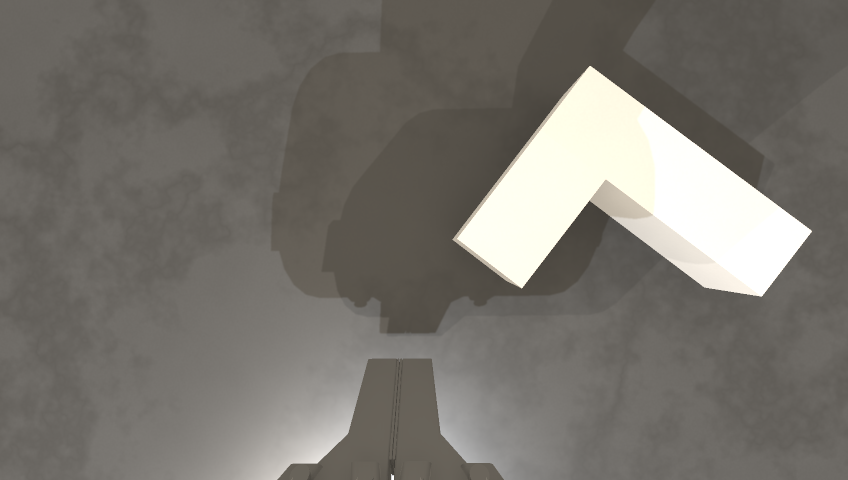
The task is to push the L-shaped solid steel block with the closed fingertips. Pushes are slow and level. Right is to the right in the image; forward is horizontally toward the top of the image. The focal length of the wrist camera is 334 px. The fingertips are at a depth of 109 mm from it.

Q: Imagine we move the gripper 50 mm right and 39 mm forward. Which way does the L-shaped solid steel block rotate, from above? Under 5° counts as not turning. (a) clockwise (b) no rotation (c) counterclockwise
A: b
